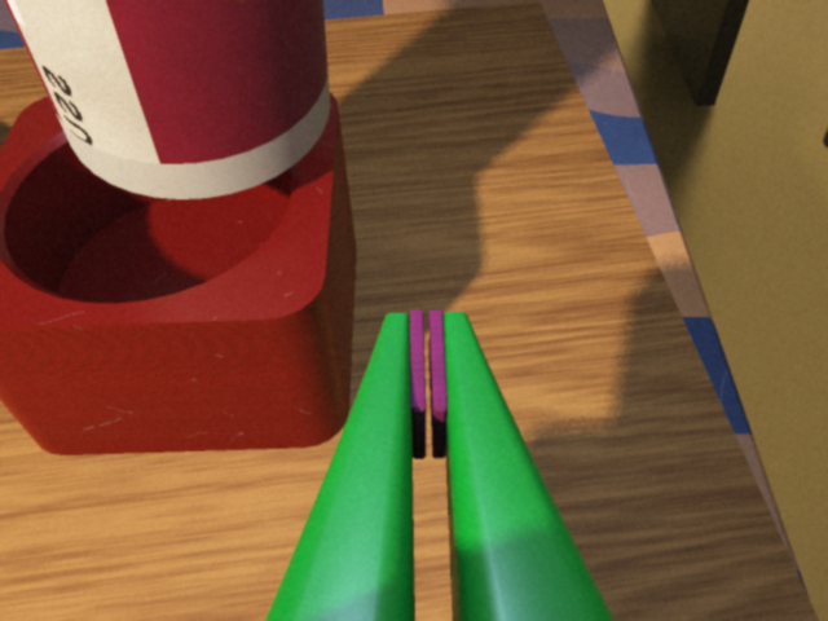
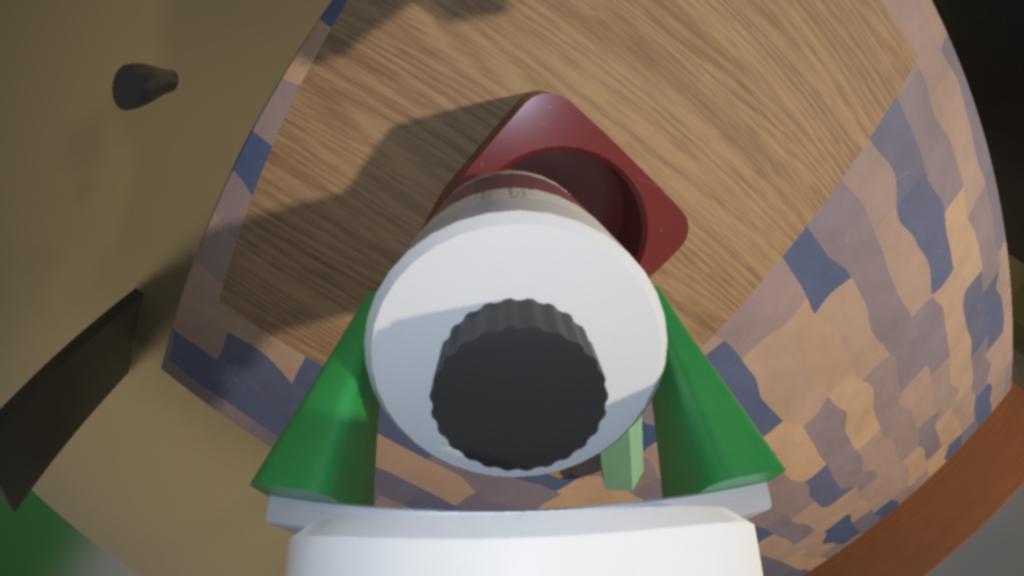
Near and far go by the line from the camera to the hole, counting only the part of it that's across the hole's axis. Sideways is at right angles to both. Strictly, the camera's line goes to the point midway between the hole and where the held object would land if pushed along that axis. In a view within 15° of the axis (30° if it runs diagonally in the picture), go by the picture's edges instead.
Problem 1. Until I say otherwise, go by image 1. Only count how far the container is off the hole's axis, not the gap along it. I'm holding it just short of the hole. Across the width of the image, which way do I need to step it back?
To the left.

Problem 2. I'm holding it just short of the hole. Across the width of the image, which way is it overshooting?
To the right.

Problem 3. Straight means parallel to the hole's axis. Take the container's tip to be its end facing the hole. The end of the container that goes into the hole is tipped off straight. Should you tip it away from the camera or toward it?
toward

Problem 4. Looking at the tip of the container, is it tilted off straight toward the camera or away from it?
Away

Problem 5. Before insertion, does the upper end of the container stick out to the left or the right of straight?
right

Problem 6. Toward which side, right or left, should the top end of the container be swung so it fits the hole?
left

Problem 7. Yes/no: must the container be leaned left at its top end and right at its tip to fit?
yes

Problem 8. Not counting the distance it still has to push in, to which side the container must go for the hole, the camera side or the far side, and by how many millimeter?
To the camera side, 8.1 mm.

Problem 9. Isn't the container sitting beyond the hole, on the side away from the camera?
Yes

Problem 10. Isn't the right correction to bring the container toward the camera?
Yes
